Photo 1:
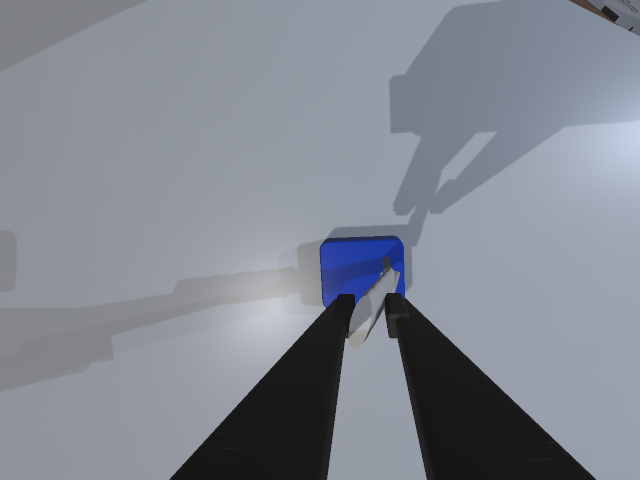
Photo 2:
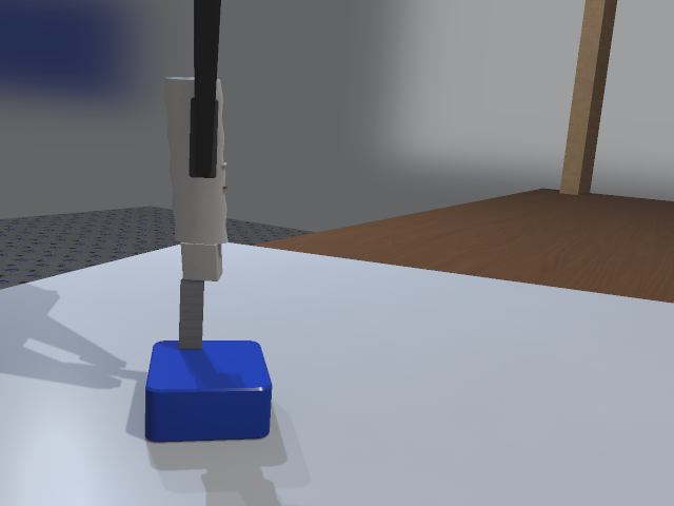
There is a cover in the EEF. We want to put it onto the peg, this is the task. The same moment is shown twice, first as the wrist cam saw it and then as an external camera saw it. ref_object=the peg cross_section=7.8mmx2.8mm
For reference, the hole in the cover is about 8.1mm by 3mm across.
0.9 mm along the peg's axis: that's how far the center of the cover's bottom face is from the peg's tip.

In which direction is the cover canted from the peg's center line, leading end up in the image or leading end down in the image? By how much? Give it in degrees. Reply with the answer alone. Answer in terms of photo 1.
4° down
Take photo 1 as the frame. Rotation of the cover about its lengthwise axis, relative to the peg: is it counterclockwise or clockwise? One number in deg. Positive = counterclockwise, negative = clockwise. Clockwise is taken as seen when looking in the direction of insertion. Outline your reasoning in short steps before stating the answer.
Across its leading end, its midline runs from [382, 280] to [397, 284]
Matched to the peg, that would run from [382, 282] to [397, 282]
So it's rolled about 15° clockwise
=> -15
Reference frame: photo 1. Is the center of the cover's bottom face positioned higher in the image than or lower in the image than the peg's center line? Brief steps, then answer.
Leading end at [389, 282], peg at [388, 274]
Gap along the axis ≈ 0.9 mm
Pushed straight on, it lands at [389, 282]
Its miss has a component of 7.3 px down in the image
Scale that way ≈ 2.12 px/mm
Offset = 7.3 / 2.12 = 3.4 mm
=> Lower
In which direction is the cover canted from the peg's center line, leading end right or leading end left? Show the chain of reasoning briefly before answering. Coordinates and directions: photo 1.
Leading end at [389, 282]
50 mm back along its center line: [369, 309]
If it were straight, that would be at [399, 322]
The difference has a component of 30.3 px left
At about 3.11 px/mm, that's 30.3 / 3.11 = 9.7 mm
Its rear end leans asin(9.7 / 50) = 11° that way, so its leading end points right
=> Right
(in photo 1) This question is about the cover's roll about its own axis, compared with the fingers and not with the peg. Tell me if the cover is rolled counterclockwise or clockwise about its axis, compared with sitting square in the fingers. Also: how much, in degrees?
16° clockwise
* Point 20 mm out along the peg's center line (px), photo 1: [392, 286]
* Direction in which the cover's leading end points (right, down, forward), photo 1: [0.31, -0.07, 0.95]
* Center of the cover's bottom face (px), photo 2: [203, 276]
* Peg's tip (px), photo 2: [192, 279]
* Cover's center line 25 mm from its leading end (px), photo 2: [199, 206]
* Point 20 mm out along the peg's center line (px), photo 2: [194, 220]
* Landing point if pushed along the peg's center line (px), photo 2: [202, 279]
